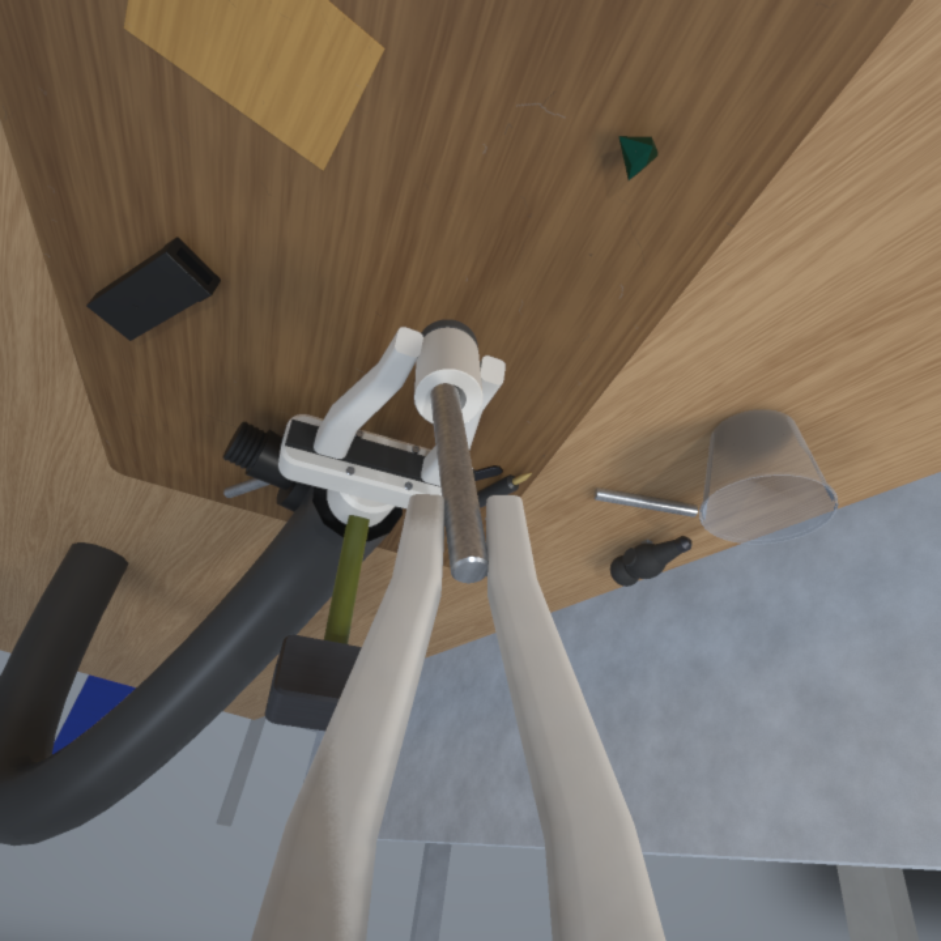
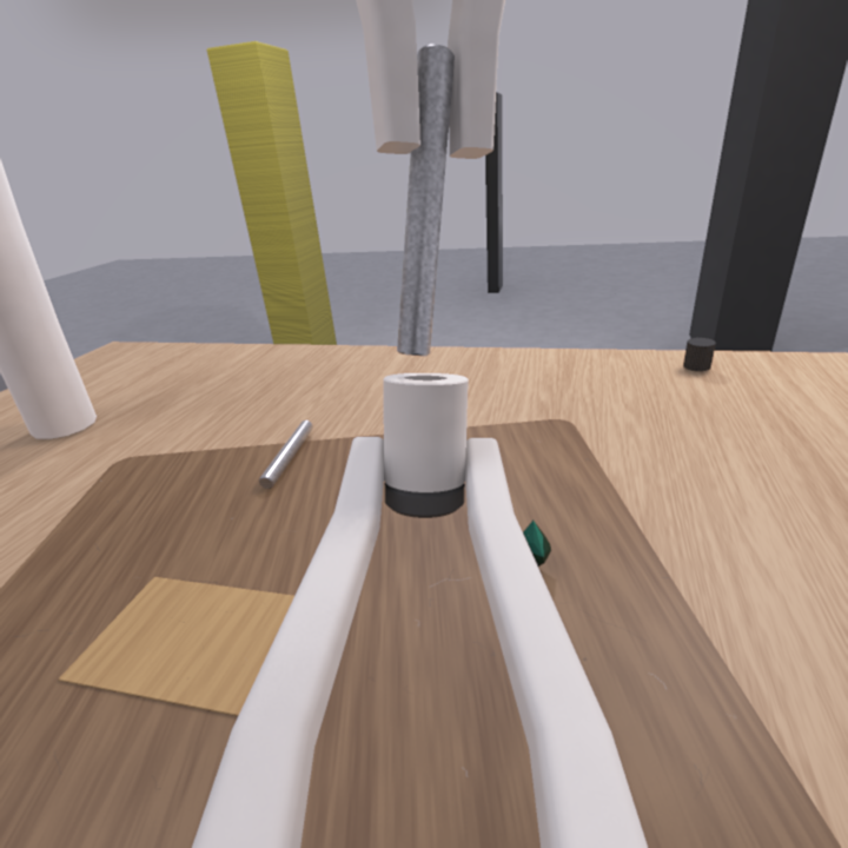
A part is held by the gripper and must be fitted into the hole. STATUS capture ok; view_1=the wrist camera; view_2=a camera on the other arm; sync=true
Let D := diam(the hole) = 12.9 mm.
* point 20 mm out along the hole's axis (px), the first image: (449, 432)
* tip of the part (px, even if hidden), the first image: (444, 394)
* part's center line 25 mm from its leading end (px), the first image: (450, 438)

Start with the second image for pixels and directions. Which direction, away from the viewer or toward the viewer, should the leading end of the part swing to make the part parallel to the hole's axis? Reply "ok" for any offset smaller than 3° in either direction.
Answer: ok

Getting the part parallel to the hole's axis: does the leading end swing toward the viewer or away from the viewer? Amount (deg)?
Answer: 1° away
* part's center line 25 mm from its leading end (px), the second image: (419, 267)

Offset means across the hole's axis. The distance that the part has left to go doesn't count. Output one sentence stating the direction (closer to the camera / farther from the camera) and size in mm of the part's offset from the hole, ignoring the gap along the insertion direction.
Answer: The part is 5 mm farther from the camera.

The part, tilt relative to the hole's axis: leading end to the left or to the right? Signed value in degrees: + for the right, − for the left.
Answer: -4
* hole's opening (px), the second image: (425, 377)
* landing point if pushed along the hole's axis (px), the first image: (444, 384)
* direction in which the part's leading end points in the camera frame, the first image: [-0.12, -0.68, 0.72]
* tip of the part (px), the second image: (413, 354)
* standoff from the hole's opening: 6 mm
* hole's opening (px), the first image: (448, 399)
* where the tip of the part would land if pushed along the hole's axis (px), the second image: (413, 375)
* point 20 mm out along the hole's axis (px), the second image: (426, 307)
